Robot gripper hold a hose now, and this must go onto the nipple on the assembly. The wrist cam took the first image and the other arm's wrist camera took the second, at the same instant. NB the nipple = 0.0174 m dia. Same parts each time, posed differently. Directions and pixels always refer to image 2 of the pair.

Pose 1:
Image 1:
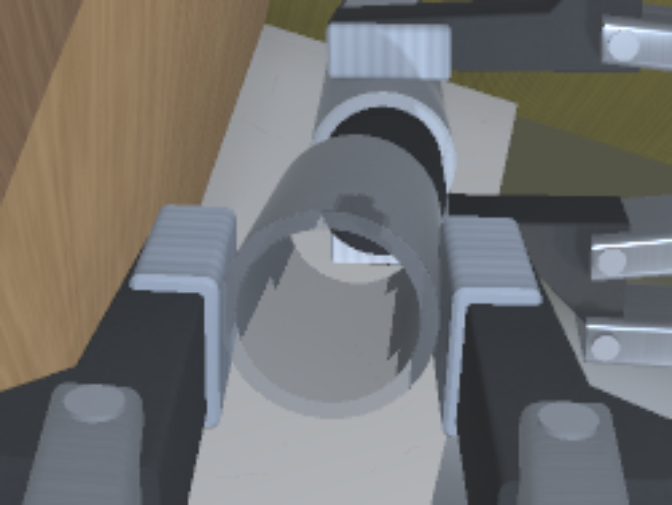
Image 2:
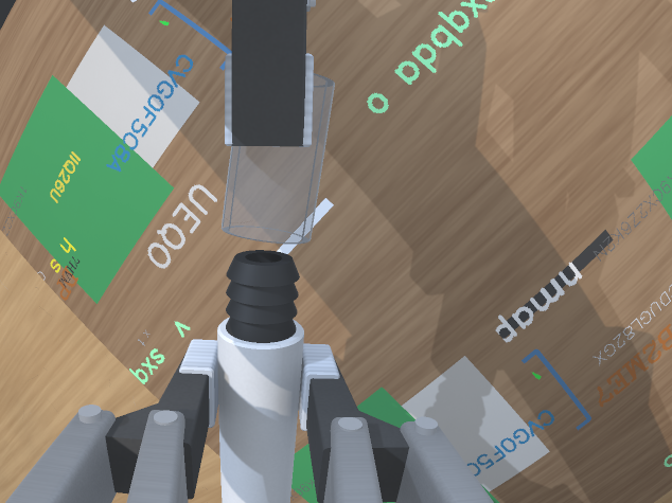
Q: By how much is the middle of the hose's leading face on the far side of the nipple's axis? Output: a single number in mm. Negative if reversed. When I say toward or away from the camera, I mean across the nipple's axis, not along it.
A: 3.3

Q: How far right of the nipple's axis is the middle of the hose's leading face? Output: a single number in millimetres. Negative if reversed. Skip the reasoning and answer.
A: 0.3

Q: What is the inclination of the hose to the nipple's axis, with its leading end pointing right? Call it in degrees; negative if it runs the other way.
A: -5.3
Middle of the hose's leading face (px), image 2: [265, 234]
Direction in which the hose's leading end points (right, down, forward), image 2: [-0.14, 0.93, 0.33]
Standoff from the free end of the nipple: 4.9 mm

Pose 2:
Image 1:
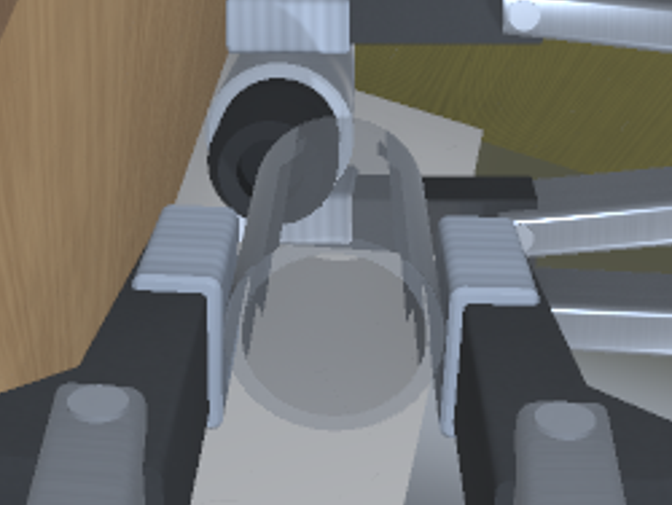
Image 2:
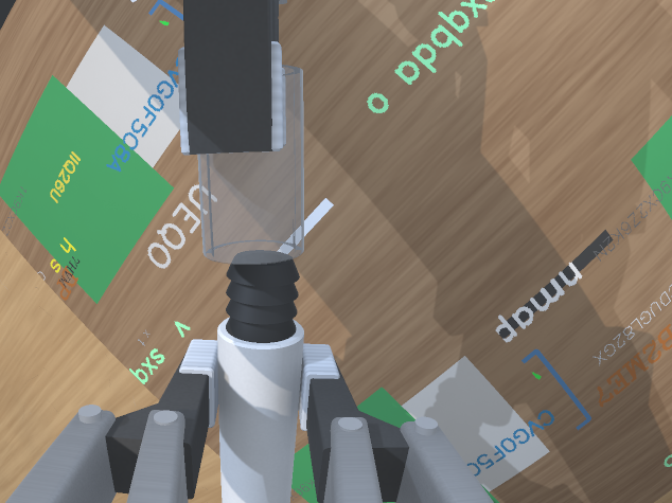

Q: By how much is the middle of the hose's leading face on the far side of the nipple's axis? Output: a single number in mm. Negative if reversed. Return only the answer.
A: -8.9

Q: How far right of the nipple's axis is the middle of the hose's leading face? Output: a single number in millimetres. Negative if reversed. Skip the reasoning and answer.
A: -2.3

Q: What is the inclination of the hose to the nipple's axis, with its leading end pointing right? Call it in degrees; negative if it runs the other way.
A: 3.8
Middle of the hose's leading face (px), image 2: [253, 251]
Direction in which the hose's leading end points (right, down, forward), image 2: [0.01, 0.92, 0.39]
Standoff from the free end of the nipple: 3.8 mm

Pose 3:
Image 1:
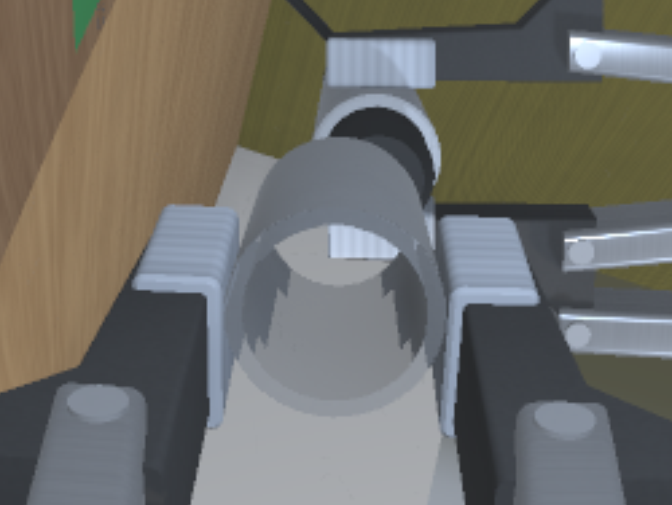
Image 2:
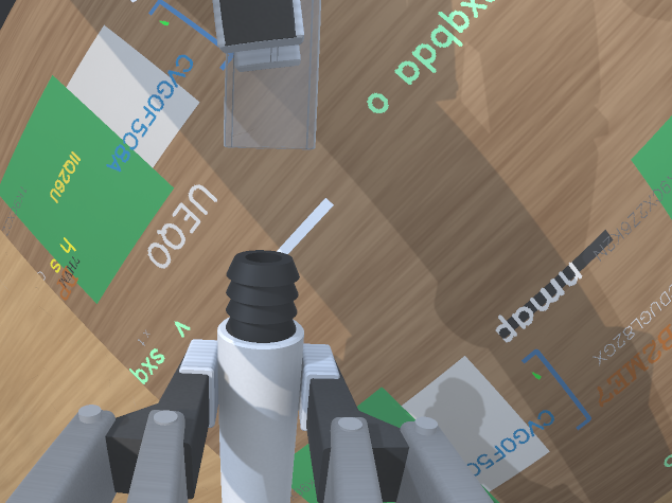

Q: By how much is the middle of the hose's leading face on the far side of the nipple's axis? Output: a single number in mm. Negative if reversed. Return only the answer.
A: 5.8

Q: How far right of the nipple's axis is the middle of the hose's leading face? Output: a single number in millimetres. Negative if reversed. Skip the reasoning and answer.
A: 0.2

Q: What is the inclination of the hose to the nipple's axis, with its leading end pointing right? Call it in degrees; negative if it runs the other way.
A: 1.0
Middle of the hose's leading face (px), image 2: [269, 147]
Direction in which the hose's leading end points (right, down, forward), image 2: [-0.03, 0.92, 0.39]
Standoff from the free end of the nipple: 25.3 mm

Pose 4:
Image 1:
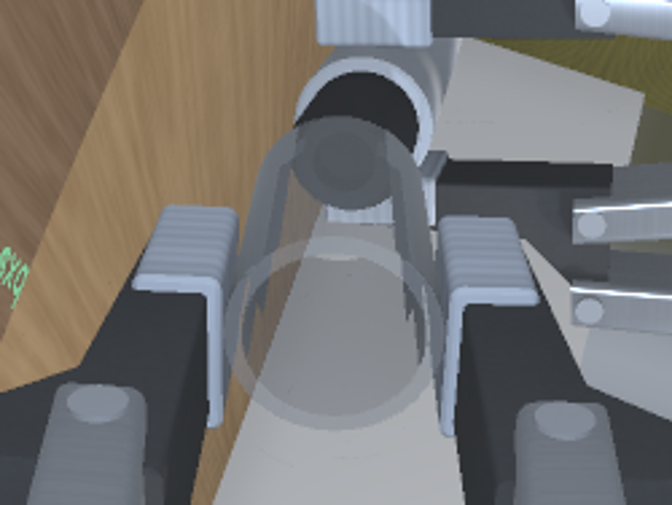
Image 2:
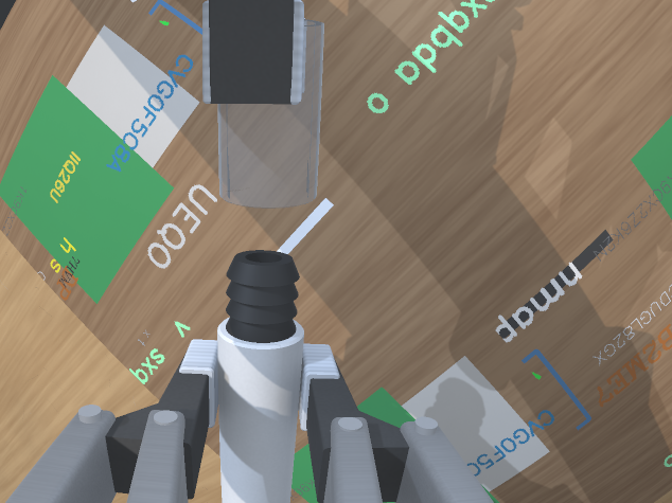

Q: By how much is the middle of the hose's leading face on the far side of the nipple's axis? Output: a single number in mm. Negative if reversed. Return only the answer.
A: -1.9

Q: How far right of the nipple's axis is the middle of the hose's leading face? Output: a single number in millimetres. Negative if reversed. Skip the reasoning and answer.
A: 0.4

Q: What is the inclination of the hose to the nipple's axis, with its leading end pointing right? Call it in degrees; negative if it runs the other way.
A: 1.8
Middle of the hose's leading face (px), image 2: [268, 194]
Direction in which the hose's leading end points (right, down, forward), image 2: [-0.02, 0.85, 0.52]
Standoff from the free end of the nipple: 15.1 mm

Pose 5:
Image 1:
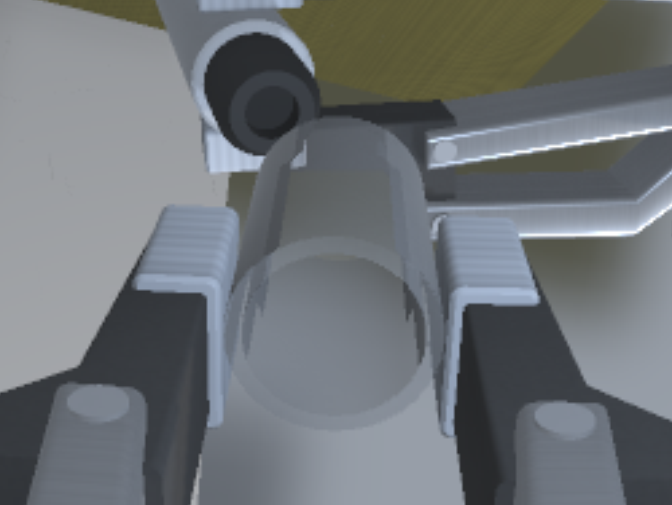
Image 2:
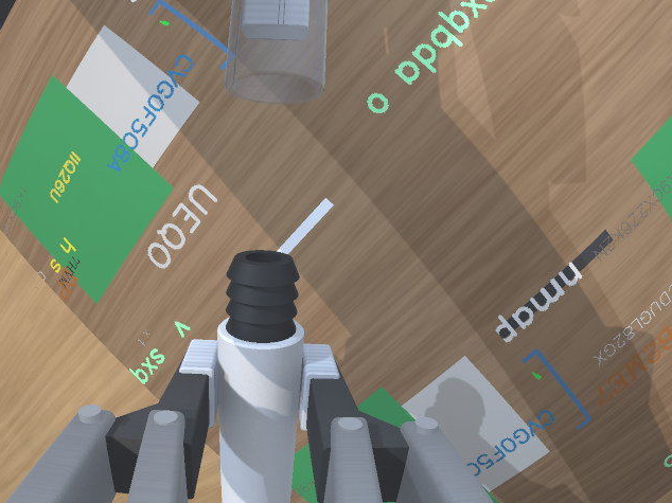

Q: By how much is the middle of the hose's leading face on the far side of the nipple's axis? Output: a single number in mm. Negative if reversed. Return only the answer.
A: -1.7

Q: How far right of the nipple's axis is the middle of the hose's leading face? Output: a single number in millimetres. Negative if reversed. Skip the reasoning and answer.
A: 0.6

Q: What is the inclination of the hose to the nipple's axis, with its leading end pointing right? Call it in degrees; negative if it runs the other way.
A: -0.5
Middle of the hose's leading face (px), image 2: [274, 89]
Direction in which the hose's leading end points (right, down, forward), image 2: [-0.05, 0.99, 0.15]
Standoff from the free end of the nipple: 38.4 mm
